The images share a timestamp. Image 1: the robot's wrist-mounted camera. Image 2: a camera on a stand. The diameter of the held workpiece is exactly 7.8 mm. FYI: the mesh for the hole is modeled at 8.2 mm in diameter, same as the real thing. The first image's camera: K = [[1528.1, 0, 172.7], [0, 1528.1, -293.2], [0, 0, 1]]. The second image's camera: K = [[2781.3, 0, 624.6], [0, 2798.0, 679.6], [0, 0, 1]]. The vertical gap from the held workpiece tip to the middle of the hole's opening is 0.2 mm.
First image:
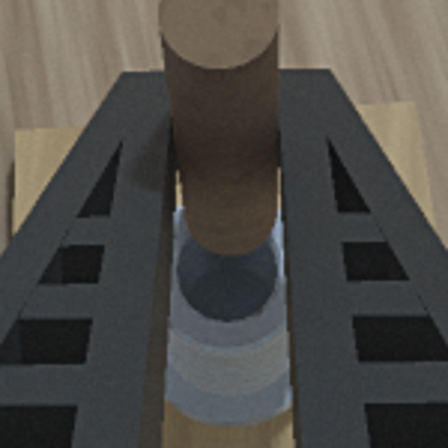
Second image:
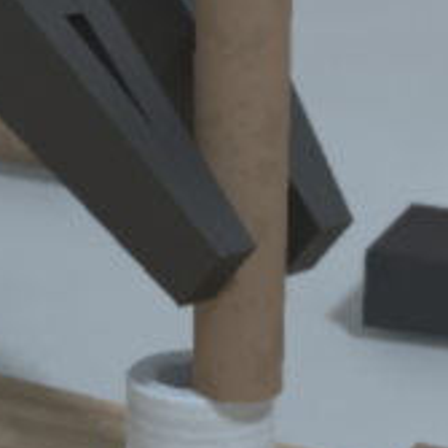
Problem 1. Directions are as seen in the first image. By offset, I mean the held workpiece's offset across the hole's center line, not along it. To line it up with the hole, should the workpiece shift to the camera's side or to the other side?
the camera's side

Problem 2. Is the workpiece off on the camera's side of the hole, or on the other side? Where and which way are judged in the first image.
the other side
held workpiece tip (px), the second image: [237, 387]
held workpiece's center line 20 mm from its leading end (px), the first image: [224, 111]
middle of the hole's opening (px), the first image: [226, 267]
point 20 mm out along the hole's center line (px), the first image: [220, 178]
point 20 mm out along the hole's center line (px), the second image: [203, 147]
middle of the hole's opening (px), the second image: [201, 373]
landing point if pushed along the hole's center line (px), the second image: [237, 388]

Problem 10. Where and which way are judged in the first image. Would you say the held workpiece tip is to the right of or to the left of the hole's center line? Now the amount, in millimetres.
1 mm right

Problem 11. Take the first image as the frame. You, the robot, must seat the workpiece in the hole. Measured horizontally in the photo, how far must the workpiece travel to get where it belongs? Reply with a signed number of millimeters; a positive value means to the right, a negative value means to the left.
-1 mm
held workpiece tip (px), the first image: [230, 207]
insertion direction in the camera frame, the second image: [-0.08, 0.90, 0.43]
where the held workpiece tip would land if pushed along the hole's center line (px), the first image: [230, 208]
